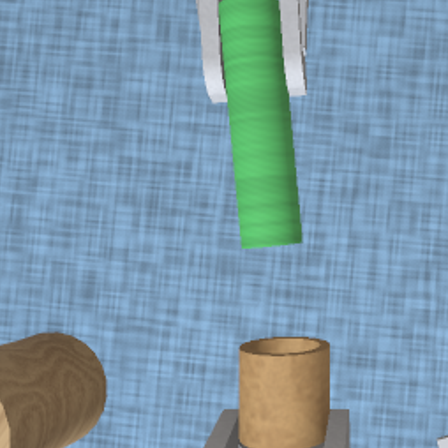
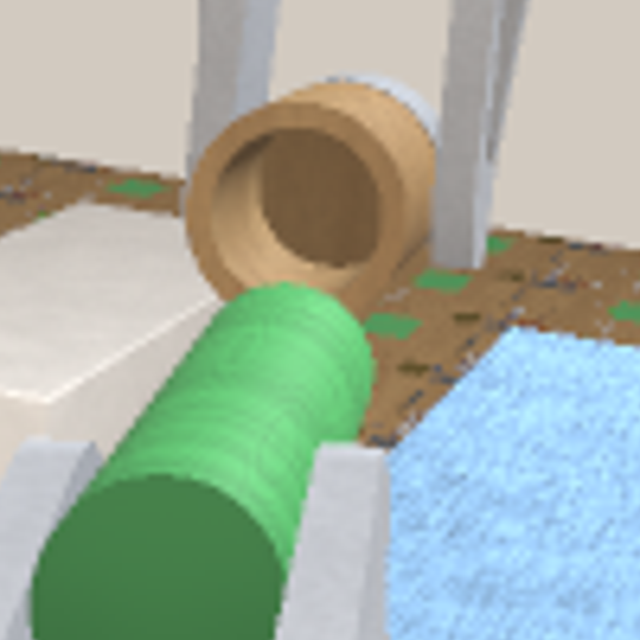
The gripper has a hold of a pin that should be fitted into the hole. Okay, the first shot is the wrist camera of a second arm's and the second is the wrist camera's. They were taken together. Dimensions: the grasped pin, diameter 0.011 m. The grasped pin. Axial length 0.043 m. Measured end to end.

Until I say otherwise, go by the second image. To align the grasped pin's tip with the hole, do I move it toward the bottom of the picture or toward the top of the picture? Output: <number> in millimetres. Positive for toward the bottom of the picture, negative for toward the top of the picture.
-7.2
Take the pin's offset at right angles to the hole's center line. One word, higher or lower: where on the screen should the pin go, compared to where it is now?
higher
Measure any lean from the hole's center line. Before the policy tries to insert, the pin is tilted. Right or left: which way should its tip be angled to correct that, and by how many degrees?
Right, 5 degrees
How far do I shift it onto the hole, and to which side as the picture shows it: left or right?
2.8 mm to the left
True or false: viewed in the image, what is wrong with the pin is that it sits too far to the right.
True
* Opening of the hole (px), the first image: (285, 345)
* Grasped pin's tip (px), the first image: (272, 245)
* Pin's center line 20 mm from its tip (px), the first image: (262, 135)
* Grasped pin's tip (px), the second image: (283, 373)
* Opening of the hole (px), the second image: (296, 215)
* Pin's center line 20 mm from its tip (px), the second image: (236, 460)
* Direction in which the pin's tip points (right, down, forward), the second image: [0.00, 0.04, 1.00]
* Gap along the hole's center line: 16.7 mm
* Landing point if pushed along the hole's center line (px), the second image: (336, 321)
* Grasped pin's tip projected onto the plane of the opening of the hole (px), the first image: (272, 337)
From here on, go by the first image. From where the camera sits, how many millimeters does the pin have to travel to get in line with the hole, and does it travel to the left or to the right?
2.1 mm, to the right
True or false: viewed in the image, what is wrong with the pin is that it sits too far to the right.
False
